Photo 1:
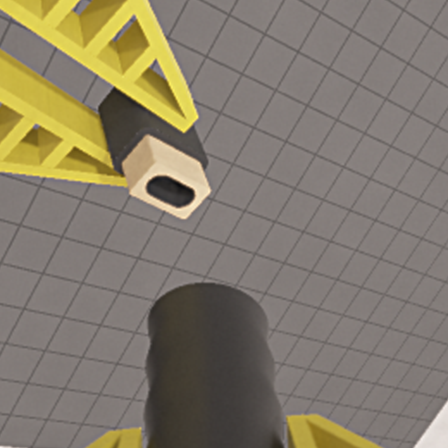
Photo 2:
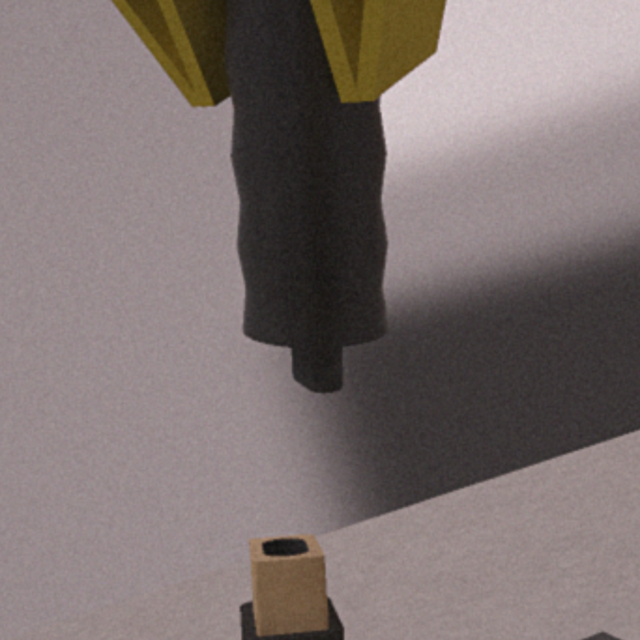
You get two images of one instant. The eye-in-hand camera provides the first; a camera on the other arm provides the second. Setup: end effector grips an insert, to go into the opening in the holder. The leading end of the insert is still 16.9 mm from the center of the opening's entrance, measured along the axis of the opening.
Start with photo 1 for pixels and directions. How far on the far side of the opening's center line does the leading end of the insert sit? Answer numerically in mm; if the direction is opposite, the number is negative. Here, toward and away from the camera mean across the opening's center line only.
9
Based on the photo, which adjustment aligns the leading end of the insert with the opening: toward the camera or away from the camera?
toward
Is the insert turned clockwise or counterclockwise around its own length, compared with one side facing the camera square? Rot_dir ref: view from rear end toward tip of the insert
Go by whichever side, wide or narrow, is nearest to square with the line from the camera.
clockwise
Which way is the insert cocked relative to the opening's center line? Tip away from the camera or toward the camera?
away
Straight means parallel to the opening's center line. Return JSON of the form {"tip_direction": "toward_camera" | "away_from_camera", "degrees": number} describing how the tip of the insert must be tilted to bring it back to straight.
{"tip_direction": "toward_camera", "degrees": 13.4}
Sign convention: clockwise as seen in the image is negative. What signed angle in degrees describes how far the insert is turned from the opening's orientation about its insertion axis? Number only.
15.9
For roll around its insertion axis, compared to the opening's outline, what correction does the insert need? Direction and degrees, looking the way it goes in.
Clockwise 15.9°
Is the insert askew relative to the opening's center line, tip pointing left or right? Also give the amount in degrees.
right, 9.0°
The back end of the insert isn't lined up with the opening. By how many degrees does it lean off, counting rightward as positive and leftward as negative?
-9.0°
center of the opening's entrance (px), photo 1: [170, 191]
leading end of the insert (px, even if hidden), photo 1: [206, 300]
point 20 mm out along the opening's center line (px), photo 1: [200, 279]
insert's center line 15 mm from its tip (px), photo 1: [211, 366]
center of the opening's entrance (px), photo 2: [284, 546]
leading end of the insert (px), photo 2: [317, 383]
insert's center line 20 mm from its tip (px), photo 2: [310, 203]
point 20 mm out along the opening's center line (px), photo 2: [273, 358]
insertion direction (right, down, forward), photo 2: [0.06, 1.00, 0.05]
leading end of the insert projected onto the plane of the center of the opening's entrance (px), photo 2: [326, 530]
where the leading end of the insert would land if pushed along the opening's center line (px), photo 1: [182, 228]
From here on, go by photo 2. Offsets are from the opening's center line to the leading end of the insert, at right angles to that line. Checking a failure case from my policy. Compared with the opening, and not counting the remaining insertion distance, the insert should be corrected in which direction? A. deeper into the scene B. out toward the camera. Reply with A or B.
B
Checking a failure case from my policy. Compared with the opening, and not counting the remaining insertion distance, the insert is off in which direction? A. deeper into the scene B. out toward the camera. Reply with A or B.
A
